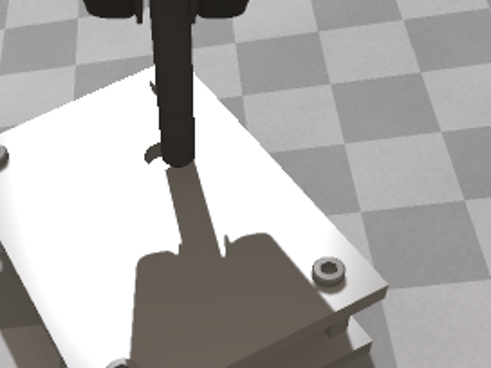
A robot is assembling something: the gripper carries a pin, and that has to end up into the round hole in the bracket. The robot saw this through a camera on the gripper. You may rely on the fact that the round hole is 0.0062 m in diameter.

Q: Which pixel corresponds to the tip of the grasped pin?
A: (178, 159)
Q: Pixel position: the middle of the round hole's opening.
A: (163, 154)
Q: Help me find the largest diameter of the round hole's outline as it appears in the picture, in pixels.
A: 40 px
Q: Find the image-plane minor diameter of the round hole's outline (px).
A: 27 px
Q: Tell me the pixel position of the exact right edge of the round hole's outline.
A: (183, 151)
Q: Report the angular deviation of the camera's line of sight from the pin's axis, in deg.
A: 58°
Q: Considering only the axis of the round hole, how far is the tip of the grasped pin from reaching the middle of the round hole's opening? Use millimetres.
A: 0.4 mm
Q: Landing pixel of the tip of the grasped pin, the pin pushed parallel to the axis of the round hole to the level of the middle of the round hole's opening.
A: (179, 162)
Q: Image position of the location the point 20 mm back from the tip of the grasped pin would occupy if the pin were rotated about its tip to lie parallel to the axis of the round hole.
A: (162, 25)
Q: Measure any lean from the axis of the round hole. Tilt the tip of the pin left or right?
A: Right
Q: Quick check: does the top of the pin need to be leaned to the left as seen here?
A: Yes.
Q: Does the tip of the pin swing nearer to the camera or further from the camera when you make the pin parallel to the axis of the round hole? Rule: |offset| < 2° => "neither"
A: further
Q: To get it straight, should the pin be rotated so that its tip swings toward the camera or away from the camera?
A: Away from the camera
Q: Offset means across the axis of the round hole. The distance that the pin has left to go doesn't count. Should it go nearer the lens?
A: No
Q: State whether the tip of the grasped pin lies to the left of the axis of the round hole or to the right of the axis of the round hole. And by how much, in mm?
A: right, 2.2 mm
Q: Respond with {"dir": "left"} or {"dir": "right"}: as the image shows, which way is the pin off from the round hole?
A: {"dir": "right"}
